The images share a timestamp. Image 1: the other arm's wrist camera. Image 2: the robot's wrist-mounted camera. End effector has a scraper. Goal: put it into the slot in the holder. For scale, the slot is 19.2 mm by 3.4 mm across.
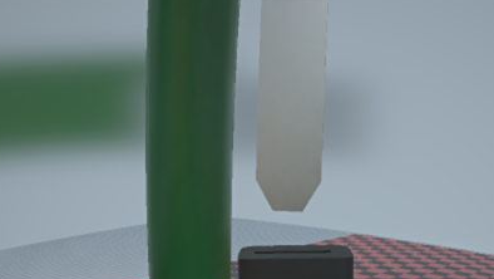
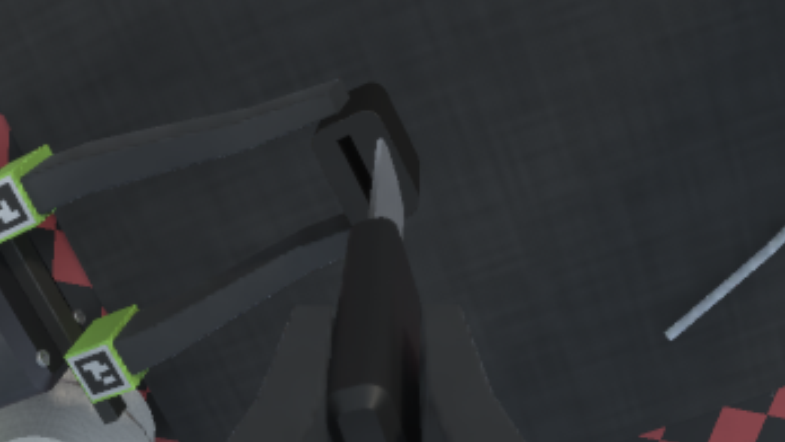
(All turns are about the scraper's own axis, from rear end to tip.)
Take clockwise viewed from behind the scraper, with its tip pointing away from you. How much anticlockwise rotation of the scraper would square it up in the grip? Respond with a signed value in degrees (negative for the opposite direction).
-15.7
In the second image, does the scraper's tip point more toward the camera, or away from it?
away
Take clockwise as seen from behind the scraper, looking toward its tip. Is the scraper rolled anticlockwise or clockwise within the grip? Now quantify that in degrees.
15.7° anticlockwise
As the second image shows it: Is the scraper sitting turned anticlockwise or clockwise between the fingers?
anticlockwise
